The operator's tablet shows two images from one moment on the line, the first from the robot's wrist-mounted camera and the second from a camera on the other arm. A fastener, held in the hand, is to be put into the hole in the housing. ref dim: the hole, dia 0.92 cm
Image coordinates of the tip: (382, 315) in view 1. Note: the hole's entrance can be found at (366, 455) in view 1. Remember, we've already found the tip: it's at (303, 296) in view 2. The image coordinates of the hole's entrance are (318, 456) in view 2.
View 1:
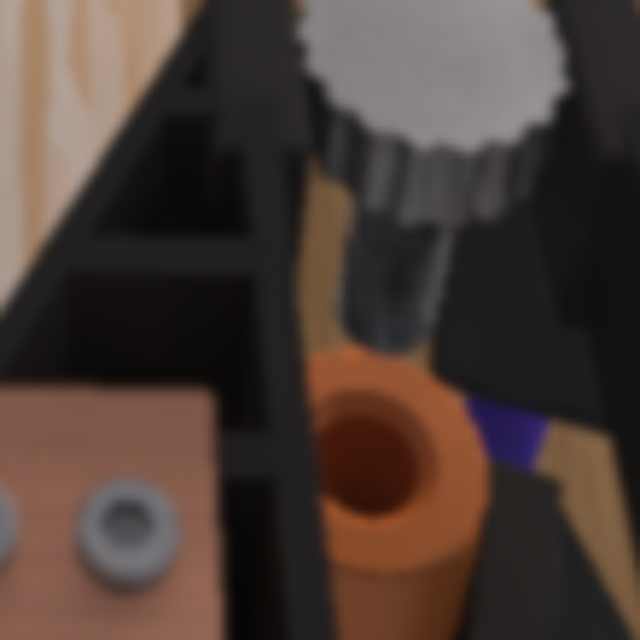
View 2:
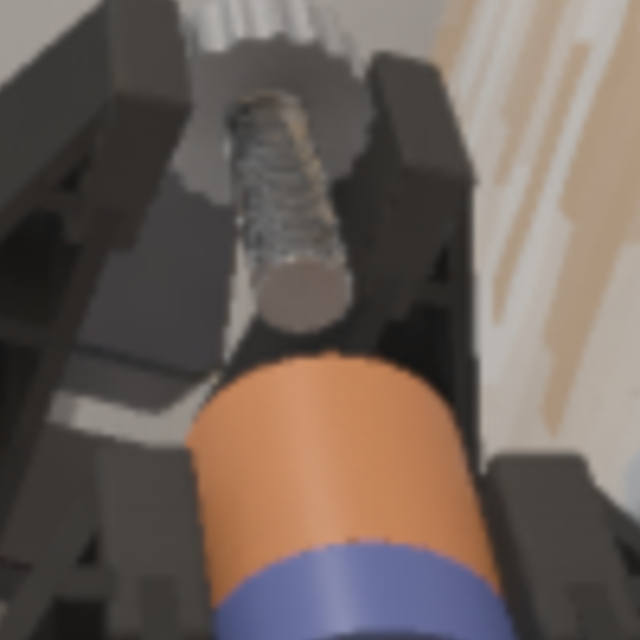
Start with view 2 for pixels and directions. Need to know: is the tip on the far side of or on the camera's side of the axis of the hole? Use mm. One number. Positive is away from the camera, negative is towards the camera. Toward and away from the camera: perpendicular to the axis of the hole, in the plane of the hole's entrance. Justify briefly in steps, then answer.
Tip at (303, 296), hole at (318, 456)
Gap along the axis ≈ 14.5 mm
Pushed straight in, it lands at (330, 428)
Its miss has a component of 25.5 px towards the camera
Scale that way ≈ 10.11 px/mm
Offset = 25.5 / 10.11 = 2.5 mm
So: -2.5

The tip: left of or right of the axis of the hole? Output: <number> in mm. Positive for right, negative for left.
1.2
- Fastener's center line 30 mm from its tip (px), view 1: (430, 51)
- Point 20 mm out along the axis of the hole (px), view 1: (391, 302)
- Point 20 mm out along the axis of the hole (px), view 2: (284, 277)
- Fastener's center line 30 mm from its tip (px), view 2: (255, 81)
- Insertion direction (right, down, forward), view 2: [-0.01, 0.52, -0.85]
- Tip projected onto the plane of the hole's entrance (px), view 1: (365, 423)
